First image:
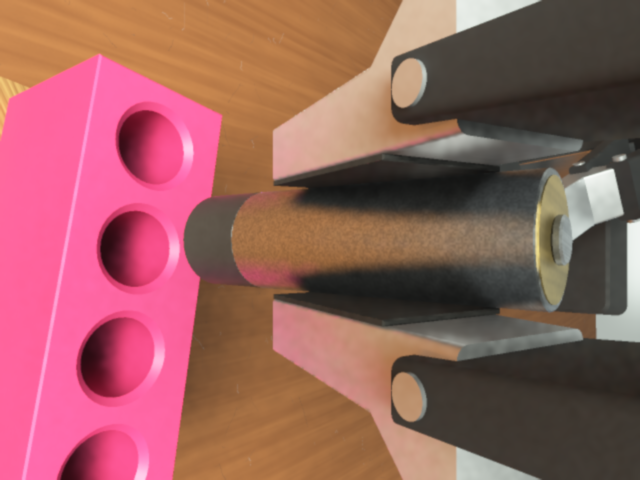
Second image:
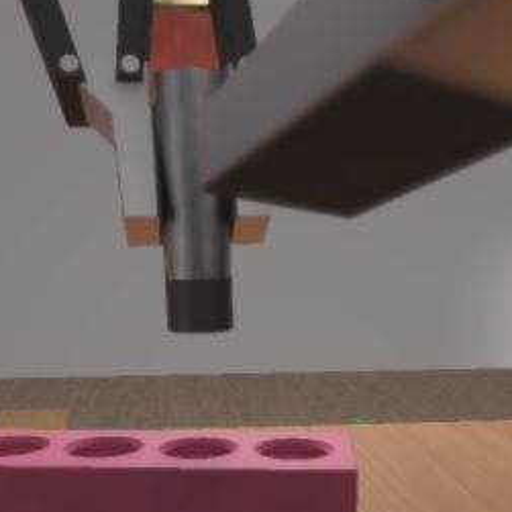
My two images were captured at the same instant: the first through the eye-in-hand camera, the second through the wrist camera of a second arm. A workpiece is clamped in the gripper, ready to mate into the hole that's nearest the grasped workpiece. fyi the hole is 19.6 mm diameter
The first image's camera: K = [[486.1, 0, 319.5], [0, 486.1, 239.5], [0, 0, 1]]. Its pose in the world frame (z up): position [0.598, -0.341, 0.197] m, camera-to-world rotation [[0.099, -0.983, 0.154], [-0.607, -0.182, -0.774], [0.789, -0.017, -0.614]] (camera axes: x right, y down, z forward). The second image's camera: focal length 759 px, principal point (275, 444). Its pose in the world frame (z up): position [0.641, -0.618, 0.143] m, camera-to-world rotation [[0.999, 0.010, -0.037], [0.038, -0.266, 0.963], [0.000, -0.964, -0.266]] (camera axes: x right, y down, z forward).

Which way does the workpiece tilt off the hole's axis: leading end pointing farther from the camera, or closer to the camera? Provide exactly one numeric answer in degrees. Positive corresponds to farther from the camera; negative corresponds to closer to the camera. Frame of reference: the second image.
0

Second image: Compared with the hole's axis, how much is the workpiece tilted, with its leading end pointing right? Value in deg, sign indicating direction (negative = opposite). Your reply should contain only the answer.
1

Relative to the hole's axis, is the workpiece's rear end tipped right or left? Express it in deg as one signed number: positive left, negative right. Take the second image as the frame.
1

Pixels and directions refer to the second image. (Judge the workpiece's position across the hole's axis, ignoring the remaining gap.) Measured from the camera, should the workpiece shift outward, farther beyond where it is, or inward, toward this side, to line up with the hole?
Inward

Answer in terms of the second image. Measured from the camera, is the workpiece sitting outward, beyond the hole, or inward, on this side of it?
Outward
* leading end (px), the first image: (218, 240)
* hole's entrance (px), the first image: (141, 248)
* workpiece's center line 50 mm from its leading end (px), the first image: (444, 240)
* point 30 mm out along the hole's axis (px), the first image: (218, 247)
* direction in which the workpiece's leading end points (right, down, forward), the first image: [-0.79, 0.00, 0.62]
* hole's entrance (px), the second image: (198, 447)
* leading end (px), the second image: (200, 330)
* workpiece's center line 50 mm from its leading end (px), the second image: (192, 137)
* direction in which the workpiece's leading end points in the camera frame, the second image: [0.02, 0.96, 0.26]
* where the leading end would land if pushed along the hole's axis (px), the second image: (203, 444)
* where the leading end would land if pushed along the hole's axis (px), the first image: (131, 242)
